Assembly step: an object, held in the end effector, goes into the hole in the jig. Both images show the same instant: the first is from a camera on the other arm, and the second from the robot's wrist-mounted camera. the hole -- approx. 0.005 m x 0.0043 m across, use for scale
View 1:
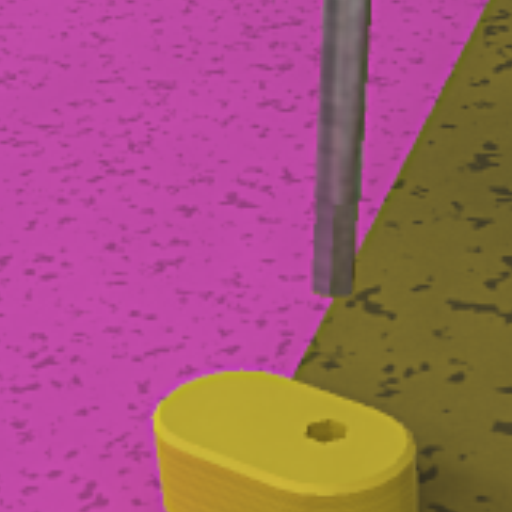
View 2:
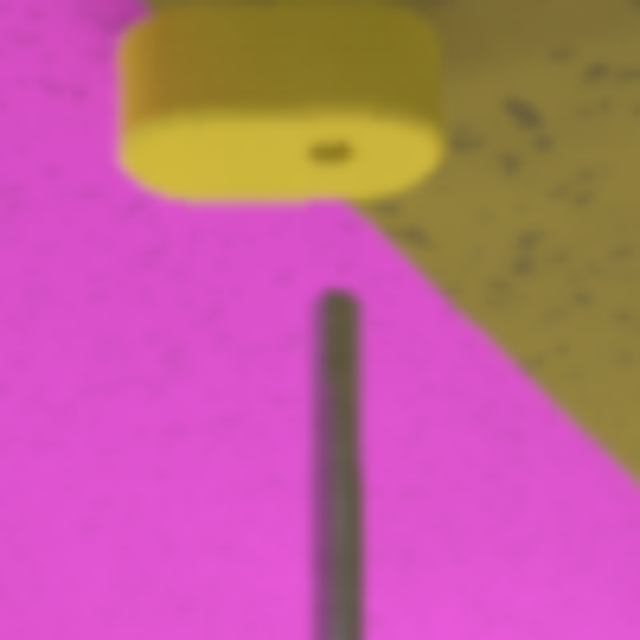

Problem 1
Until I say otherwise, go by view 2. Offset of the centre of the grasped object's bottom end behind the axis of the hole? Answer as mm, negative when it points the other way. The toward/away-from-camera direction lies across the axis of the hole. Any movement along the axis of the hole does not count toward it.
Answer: -3

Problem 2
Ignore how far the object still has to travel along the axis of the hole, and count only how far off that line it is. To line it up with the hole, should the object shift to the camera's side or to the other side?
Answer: the other side

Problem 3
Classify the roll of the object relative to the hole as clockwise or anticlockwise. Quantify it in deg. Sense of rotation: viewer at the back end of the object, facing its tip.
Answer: 0.0°

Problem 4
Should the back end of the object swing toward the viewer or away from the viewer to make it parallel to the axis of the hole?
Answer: away

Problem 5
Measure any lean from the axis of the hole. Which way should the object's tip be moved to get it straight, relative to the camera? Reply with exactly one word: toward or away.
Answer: toward
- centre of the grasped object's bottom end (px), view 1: (332, 292)
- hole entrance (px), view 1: (326, 430)
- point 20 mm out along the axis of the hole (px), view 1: (315, 263)
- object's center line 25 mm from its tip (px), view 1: (344, 48)
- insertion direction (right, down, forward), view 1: [-0.03, 0.80, 0.60]
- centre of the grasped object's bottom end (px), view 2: (335, 299)
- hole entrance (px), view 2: (331, 153)
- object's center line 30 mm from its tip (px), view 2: (336, 599)
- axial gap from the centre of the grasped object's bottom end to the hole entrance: 16 mm
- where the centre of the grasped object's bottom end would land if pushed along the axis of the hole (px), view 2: (330, 140)
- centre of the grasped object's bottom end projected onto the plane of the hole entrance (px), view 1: (340, 420)

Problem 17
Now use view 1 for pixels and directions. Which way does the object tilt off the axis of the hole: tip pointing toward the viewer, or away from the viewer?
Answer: toward

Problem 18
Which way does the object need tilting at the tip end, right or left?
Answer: Right

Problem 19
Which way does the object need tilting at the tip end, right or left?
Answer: Right

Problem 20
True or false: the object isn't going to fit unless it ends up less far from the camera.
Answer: True

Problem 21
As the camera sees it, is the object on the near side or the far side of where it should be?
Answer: the far side
